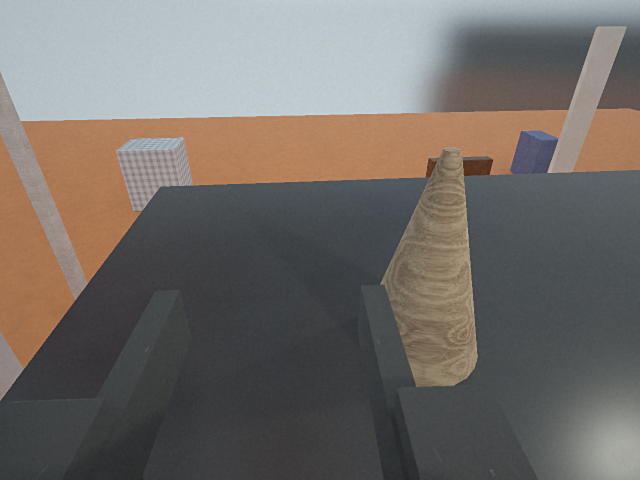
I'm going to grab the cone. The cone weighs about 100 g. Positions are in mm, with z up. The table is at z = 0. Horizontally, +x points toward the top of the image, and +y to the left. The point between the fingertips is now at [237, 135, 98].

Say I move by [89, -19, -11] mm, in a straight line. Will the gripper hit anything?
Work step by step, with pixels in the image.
Path of the gripper's tip: [273, 308] to [331, 206]
Height above the table: 98 mm to 87 mm
Nothing is in the way.
Answer: No.
